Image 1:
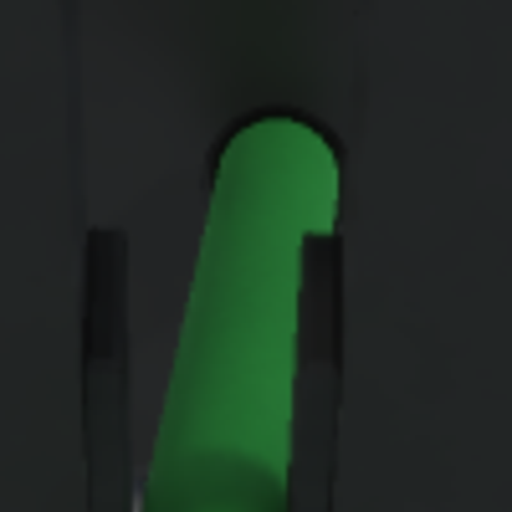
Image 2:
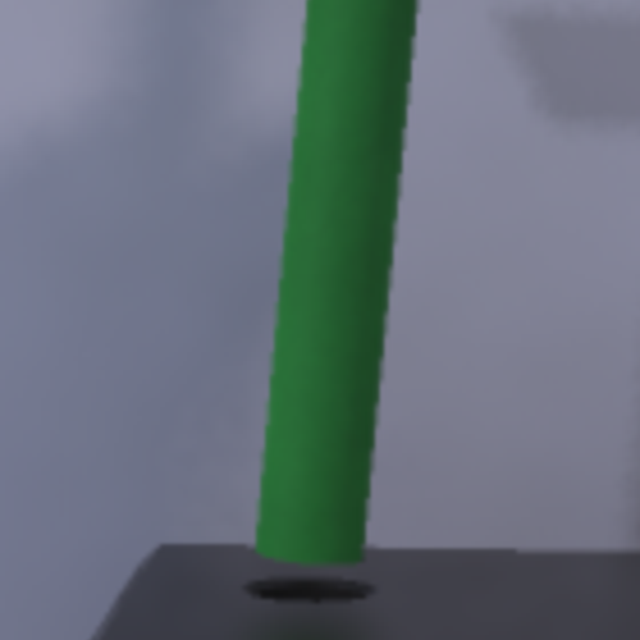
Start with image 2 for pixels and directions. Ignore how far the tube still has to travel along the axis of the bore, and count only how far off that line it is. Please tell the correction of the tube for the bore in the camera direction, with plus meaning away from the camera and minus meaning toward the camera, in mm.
+1.0 mm
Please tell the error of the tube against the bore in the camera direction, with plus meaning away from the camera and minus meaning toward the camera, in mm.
-1.0 mm
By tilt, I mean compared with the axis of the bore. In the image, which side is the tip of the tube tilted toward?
Left
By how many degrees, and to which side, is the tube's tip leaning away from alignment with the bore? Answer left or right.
5 degrees, left
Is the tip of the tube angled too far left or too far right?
Too far left
